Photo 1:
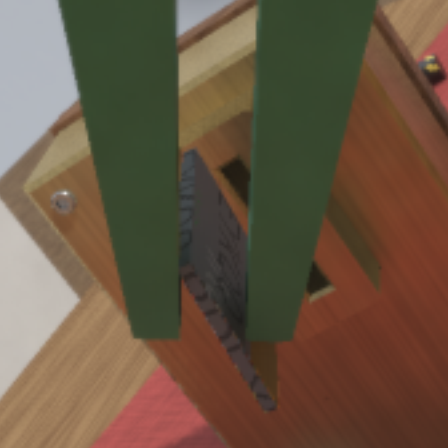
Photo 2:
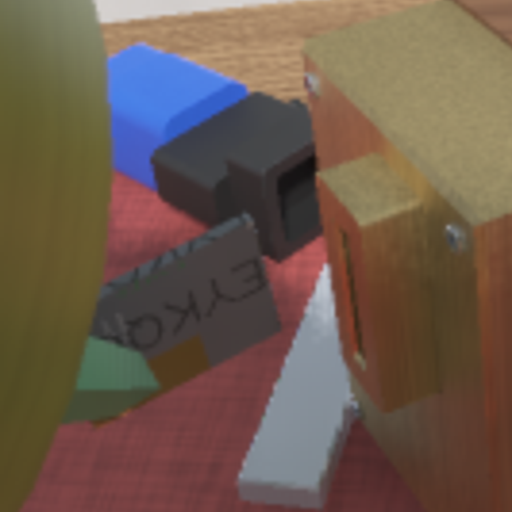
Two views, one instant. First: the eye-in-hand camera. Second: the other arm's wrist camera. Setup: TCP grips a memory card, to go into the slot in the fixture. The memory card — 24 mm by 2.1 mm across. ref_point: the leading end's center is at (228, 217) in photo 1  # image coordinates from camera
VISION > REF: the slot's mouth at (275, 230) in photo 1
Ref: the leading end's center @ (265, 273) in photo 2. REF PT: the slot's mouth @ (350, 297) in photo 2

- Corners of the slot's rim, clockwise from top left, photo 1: (218, 171), (238, 159), (329, 287), (310, 297)
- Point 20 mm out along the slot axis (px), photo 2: (227, 343)
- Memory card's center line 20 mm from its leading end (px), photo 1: (229, 289)

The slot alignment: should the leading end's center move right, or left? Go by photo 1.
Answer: Right
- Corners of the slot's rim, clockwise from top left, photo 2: (335, 223), (346, 236), (364, 367), (354, 353)
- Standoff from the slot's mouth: 12.2 mm

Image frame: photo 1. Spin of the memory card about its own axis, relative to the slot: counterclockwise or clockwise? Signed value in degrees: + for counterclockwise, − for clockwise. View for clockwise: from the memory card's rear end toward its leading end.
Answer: -8

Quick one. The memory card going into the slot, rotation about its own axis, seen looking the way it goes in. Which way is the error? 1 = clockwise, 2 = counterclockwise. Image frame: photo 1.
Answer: 1
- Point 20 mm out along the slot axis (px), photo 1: (263, 292)
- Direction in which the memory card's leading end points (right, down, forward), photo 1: [0.02, -0.53, 0.85]

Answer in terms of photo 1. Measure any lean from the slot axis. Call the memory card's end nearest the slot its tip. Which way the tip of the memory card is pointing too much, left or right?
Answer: It points too much to the left.

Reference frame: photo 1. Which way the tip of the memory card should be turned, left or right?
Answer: It should be turned to the right.
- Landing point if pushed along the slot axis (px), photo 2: (342, 245)
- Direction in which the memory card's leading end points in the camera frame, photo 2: [0.83, -0.45, 0.33]

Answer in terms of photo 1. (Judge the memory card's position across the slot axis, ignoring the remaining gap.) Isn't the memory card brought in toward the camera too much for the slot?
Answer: Yes

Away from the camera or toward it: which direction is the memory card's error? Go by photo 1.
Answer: Toward the camera.
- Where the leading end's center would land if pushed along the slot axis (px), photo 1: (238, 183)
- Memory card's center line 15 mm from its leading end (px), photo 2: (174, 320)

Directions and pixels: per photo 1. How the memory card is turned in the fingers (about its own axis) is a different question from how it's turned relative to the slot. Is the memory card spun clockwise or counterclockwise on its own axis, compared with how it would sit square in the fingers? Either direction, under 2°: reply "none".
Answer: Counterclockwise

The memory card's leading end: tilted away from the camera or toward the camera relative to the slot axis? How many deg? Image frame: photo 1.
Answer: Toward, 1°
